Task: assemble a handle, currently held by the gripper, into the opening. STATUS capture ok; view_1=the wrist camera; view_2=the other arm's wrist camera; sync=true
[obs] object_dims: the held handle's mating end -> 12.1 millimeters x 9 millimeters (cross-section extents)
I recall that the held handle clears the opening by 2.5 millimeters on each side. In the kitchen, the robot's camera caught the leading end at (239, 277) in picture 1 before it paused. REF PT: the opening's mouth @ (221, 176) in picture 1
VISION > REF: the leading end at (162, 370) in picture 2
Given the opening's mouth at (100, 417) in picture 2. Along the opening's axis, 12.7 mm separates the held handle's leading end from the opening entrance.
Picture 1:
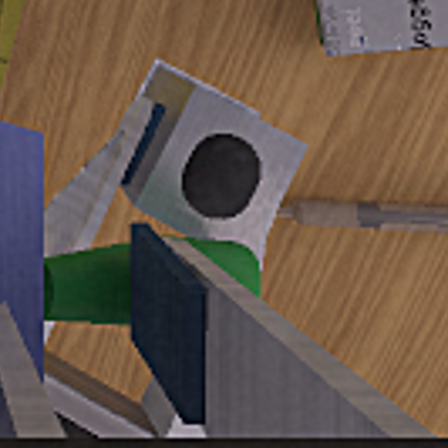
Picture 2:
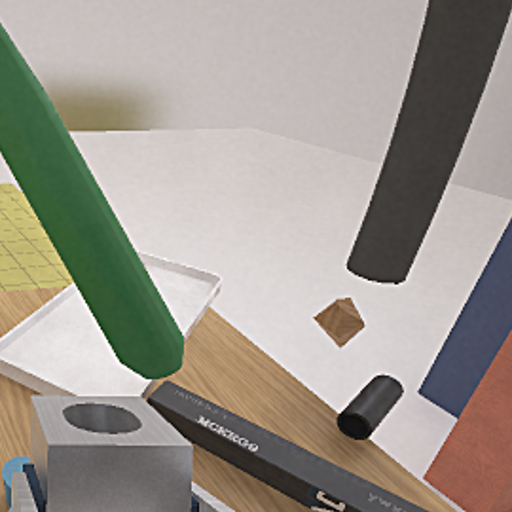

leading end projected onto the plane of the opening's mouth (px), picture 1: (220, 255)
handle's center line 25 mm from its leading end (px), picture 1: (206, 279)
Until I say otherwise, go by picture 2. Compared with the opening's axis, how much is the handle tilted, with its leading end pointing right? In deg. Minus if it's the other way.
29
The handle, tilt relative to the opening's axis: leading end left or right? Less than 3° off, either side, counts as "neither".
right
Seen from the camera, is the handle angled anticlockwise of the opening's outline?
Yes
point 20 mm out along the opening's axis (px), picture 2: (103, 313)
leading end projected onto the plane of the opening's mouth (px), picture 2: (160, 445)
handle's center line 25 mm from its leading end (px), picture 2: (87, 238)
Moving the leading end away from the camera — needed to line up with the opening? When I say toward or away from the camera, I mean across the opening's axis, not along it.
yes
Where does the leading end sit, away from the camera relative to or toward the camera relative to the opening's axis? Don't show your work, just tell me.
toward
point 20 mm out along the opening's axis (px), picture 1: (252, 201)
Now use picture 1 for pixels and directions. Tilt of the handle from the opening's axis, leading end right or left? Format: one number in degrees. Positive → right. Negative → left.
26
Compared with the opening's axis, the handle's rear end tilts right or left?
left
